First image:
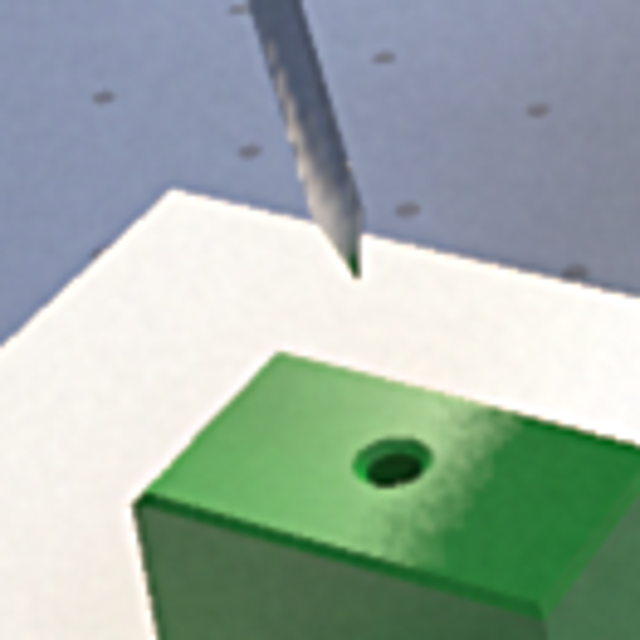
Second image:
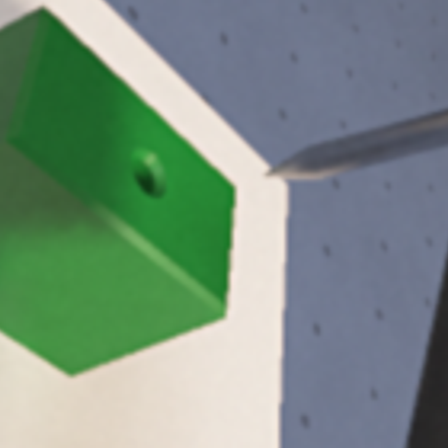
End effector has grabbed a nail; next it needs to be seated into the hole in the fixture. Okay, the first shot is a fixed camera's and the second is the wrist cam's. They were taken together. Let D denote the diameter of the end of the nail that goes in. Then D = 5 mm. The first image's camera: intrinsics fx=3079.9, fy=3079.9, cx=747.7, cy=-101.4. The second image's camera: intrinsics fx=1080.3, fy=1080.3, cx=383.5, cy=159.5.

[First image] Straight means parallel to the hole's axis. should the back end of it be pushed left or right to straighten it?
right

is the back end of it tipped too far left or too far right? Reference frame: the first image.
left

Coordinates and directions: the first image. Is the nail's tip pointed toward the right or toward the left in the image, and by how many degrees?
Toward the right, 8°

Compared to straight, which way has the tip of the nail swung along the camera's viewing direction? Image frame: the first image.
Toward the camera

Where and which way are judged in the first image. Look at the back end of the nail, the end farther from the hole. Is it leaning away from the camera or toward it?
Away

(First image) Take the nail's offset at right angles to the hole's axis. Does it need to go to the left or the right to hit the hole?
right

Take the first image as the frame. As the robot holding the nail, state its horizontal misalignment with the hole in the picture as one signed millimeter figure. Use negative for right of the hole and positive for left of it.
+0.9 mm

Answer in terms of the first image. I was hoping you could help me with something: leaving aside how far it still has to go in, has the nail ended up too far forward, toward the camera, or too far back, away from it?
back

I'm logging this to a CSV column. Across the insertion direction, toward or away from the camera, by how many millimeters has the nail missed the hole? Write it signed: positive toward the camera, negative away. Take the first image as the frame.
-7.0
